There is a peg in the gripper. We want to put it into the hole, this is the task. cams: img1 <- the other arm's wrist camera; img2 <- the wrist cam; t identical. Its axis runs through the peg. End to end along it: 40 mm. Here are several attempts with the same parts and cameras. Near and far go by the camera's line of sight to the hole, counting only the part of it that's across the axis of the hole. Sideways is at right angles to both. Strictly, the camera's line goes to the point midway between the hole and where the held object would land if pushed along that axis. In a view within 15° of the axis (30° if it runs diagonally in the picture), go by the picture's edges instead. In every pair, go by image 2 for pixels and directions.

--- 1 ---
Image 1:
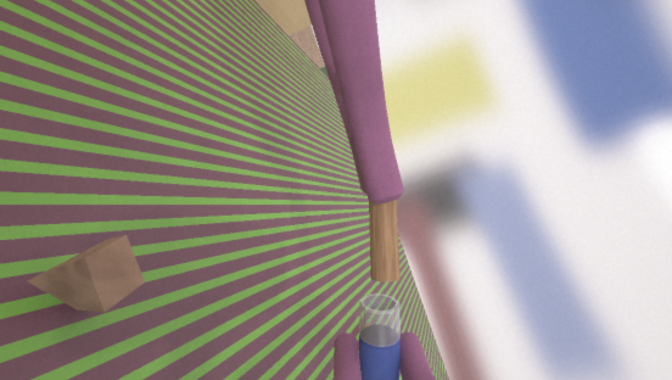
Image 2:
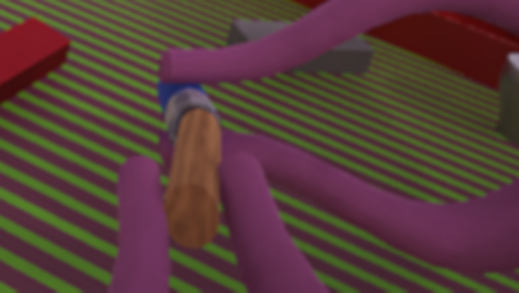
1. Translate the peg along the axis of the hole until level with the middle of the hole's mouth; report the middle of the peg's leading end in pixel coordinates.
[195, 121]

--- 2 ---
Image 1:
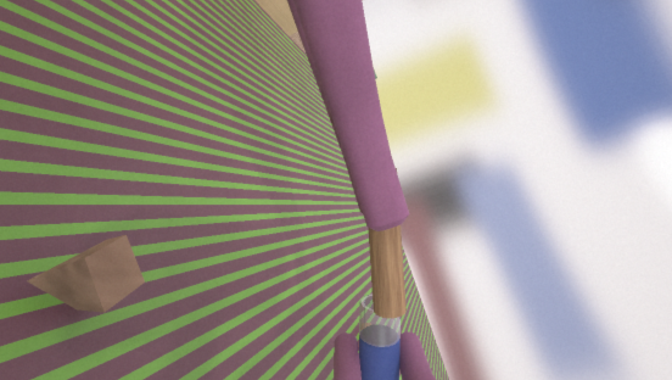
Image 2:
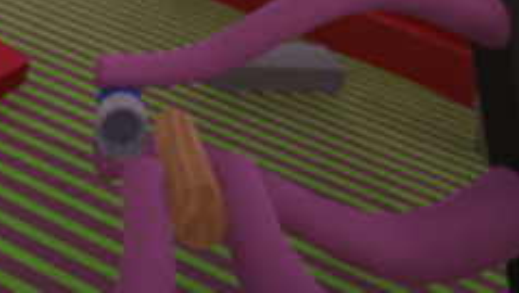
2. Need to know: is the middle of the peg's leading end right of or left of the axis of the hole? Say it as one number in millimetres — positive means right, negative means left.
12
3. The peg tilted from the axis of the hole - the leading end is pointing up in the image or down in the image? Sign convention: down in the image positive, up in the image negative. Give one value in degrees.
-4
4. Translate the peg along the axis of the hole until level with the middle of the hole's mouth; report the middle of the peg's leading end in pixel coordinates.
[172, 126]
